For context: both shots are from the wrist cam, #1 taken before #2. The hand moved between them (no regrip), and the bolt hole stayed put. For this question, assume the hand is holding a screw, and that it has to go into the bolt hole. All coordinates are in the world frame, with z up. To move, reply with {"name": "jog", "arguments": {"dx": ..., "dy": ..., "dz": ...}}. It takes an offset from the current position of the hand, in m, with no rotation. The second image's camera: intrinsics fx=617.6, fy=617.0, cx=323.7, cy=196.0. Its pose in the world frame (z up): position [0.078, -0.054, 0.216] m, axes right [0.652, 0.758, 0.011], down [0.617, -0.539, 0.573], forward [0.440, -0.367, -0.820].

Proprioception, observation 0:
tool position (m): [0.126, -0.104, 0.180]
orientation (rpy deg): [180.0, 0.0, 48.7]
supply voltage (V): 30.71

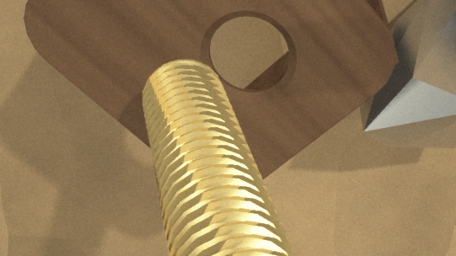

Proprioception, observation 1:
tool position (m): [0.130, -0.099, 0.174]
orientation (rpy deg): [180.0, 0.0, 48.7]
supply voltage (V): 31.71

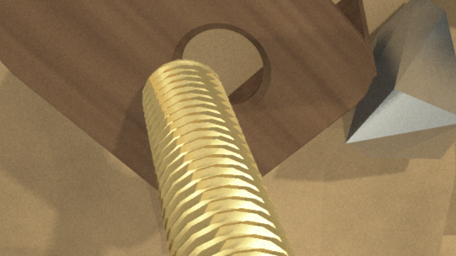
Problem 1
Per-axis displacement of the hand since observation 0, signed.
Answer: [0.004, 0.005, -0.006]

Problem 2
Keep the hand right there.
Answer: {"name": "jog", "arguments": {"dx": 0.000, "dy": 0.000, "dz": 0.000}}
